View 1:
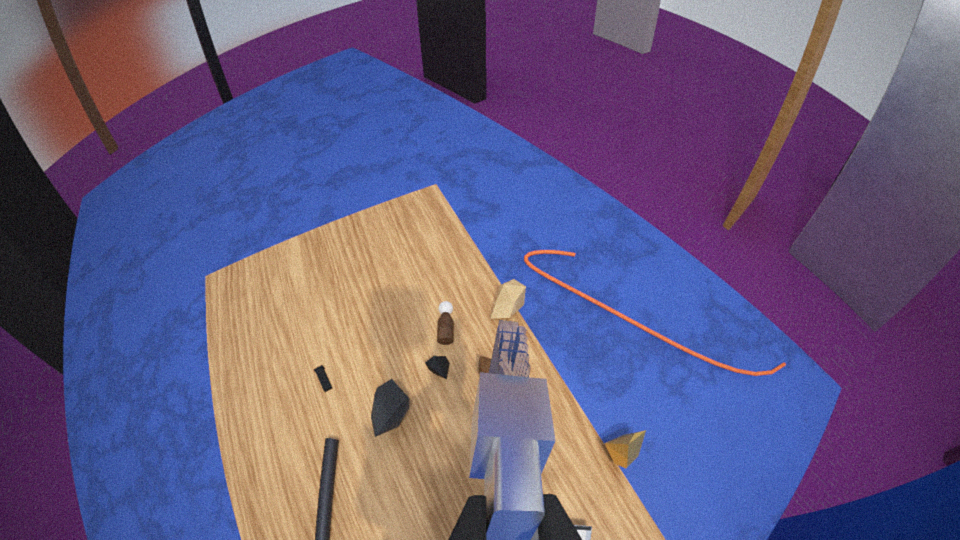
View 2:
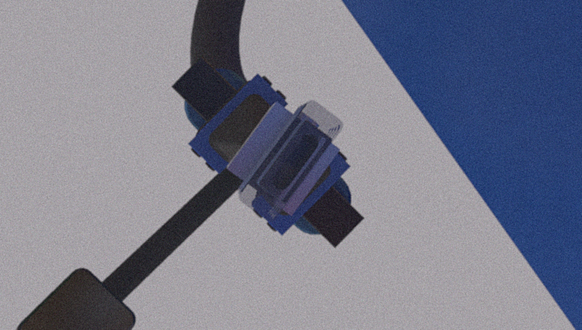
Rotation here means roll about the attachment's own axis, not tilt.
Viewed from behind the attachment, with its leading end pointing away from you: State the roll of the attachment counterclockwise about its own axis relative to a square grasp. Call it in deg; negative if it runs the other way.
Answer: -8.2

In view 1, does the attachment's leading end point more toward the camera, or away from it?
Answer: Away

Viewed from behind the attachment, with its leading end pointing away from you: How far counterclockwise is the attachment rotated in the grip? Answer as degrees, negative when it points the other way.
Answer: -8.2

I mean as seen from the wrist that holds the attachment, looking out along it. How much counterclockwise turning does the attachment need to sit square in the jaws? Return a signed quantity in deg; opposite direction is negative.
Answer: 8.2

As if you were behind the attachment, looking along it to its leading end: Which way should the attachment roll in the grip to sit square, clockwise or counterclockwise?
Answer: Counterclockwise
